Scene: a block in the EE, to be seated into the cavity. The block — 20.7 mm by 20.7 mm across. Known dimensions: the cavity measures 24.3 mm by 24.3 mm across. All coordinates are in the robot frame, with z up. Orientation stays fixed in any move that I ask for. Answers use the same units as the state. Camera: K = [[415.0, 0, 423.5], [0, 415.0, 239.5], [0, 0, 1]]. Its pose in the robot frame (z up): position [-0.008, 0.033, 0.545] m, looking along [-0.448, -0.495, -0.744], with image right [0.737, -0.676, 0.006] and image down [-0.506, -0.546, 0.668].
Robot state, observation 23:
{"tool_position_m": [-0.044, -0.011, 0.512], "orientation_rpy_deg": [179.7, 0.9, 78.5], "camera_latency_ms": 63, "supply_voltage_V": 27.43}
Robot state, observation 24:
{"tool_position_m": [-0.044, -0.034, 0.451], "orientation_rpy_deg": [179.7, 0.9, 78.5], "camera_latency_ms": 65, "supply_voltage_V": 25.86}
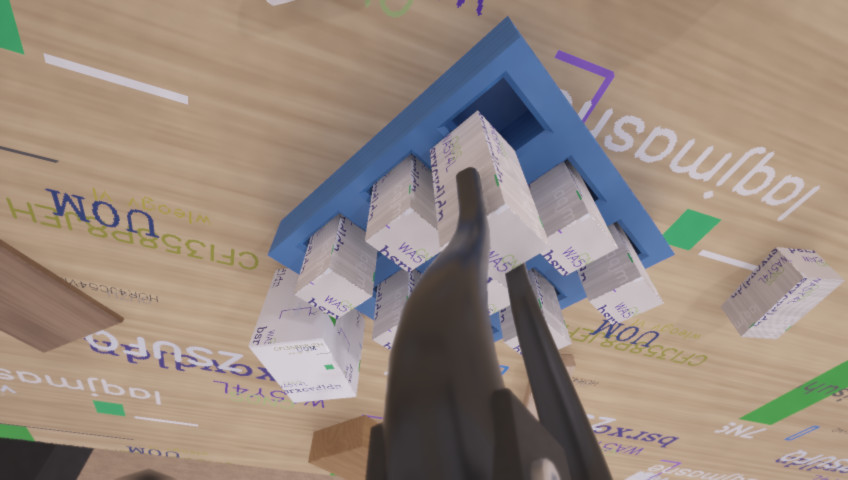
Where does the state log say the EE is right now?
[-0.044, -0.034, 0.451]
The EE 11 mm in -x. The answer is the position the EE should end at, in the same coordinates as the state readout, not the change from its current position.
[-0.055, -0.034, 0.451]
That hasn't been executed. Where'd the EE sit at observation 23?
[-0.044, -0.011, 0.512]
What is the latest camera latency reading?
65 ms
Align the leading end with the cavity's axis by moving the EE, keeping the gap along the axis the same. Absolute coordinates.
[-0.034, -0.034, 0.451]
